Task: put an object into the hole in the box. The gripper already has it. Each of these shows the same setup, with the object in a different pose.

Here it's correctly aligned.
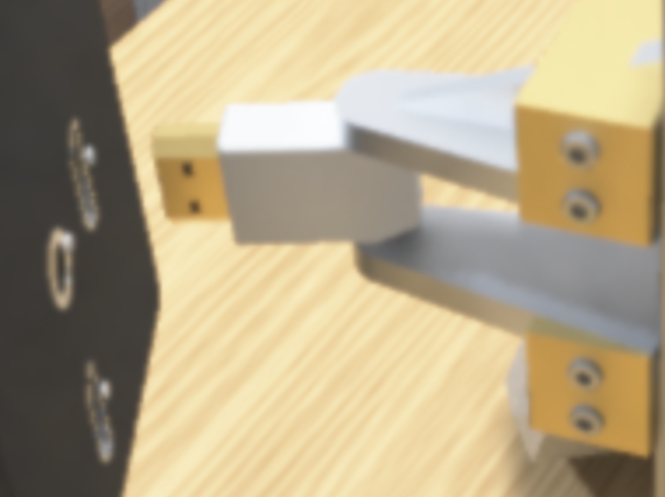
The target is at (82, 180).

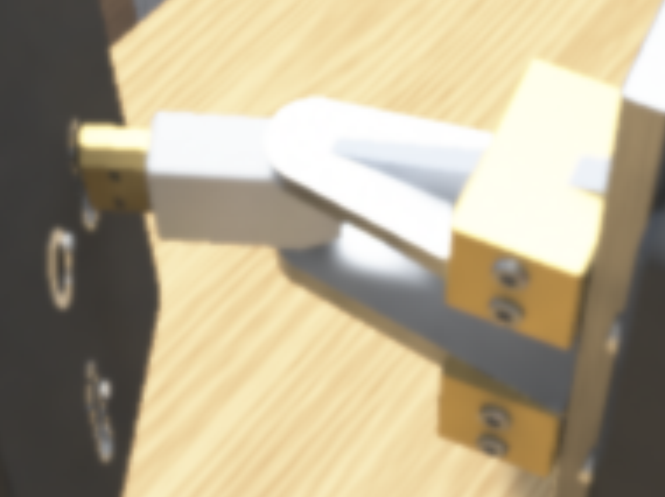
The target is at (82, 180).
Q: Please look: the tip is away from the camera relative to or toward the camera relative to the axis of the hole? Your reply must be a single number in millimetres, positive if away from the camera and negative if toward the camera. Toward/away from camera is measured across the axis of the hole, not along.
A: -1.3
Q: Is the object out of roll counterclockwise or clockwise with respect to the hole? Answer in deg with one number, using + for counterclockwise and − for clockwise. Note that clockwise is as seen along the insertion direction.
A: 18
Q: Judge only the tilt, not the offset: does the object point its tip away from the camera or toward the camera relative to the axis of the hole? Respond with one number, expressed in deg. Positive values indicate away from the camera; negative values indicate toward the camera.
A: -4
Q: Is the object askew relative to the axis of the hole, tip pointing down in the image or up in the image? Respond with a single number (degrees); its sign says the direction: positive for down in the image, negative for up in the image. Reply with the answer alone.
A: -5
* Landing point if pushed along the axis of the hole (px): (79, 173)

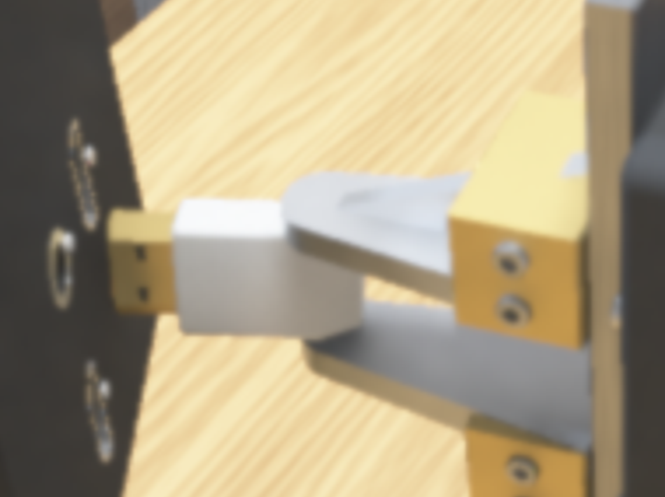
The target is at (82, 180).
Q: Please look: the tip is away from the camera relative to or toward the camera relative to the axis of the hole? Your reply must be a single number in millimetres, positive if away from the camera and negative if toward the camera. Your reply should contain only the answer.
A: 6.7
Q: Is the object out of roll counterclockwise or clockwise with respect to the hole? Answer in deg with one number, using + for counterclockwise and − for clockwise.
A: -12
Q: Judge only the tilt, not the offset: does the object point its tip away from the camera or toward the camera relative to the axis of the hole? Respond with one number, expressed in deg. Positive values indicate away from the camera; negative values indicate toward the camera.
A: -2
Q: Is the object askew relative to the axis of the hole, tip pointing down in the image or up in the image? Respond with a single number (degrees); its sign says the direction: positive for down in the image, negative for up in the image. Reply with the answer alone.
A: -3
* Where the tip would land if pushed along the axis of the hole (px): (99, 265)

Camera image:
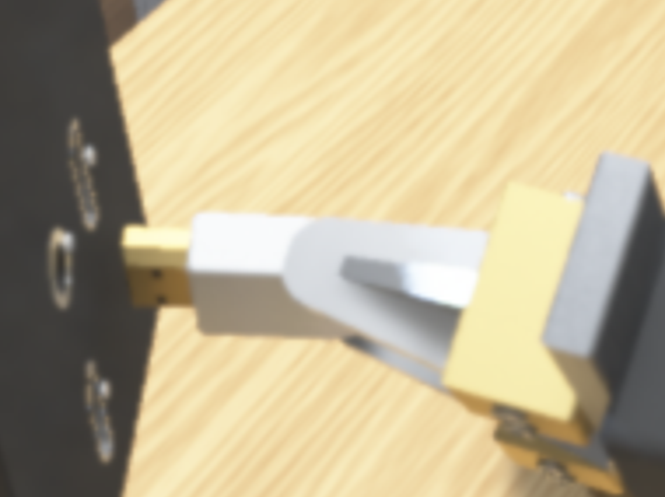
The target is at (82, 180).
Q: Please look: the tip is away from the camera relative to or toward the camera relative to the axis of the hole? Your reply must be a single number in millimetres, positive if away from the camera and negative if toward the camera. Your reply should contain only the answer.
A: 9.5
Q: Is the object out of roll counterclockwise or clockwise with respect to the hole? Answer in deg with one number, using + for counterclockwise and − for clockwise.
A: 15
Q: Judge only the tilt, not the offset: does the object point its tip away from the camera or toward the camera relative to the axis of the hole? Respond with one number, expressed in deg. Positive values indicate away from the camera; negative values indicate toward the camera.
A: -3
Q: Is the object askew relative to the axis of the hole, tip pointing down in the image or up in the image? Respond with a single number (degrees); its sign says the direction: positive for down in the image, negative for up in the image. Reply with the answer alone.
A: -4
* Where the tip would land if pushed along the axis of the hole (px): (104, 272)

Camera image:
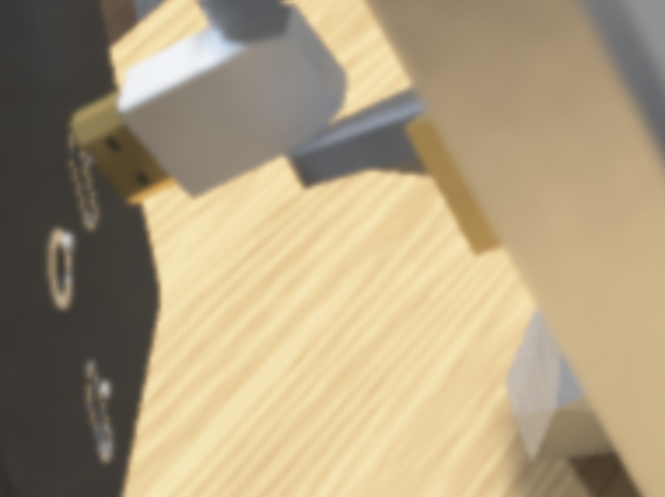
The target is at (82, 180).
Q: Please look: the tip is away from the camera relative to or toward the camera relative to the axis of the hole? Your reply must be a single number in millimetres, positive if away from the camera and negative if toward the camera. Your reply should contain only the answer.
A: -1.0
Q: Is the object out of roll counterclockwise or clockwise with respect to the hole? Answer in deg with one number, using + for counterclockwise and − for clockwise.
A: -1
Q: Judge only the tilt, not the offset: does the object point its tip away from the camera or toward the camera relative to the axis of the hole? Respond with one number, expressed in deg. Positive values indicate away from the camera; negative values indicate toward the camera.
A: 18
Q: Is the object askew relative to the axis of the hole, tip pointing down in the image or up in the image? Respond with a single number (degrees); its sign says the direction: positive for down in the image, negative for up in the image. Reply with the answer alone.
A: 22
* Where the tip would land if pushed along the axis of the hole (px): (79, 165)

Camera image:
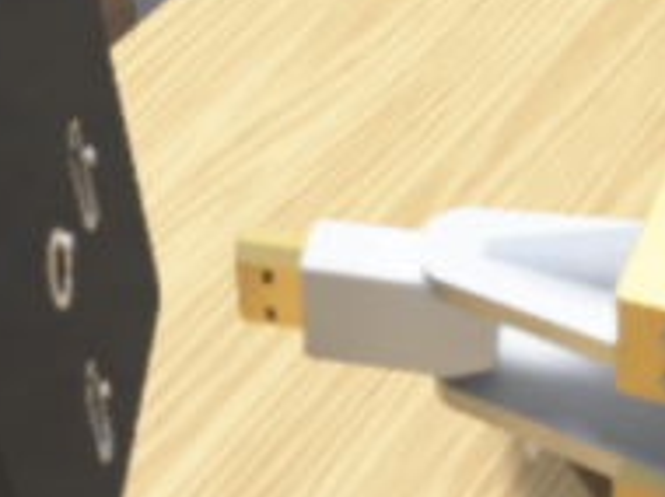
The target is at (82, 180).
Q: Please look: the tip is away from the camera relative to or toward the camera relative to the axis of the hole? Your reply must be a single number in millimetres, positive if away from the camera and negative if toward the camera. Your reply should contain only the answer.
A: -5.5
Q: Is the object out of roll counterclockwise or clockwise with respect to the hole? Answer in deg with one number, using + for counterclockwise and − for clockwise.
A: 0
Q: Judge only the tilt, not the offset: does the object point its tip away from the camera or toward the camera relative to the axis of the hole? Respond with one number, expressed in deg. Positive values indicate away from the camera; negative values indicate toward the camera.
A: 4
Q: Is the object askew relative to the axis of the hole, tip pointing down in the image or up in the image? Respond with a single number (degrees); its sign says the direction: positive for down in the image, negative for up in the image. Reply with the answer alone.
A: -9
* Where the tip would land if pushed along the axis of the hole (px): (78, 284)

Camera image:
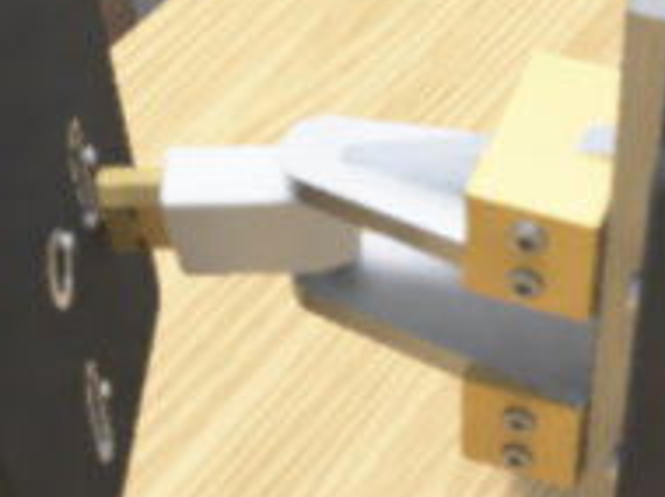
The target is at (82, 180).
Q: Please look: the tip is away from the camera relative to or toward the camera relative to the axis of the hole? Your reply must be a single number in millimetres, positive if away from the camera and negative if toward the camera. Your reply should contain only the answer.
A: 6.7
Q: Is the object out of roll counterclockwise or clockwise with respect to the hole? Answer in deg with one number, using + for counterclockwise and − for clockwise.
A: 14
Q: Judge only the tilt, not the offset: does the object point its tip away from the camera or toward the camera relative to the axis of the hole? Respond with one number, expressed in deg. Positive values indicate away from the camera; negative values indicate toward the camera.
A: 0
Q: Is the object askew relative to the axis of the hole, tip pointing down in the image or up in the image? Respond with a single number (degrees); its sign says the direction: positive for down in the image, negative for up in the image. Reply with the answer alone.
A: 0
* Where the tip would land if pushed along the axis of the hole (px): (96, 216)

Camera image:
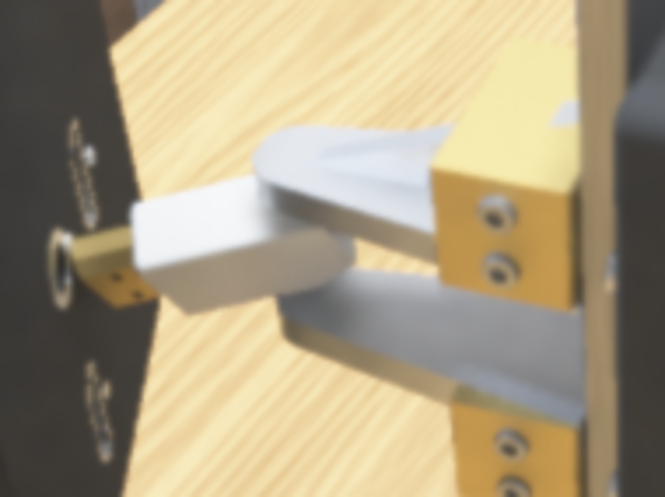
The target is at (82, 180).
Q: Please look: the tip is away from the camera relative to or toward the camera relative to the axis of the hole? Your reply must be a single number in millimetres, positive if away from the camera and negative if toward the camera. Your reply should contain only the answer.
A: -3.5
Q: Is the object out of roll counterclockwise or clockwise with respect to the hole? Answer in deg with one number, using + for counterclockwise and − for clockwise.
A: 26
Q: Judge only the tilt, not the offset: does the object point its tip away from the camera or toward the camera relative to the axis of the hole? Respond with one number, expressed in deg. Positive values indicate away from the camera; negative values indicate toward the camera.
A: 10
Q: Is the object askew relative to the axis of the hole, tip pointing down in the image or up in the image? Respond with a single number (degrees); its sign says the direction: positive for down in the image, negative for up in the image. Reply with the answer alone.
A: 11
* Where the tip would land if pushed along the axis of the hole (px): (81, 278)
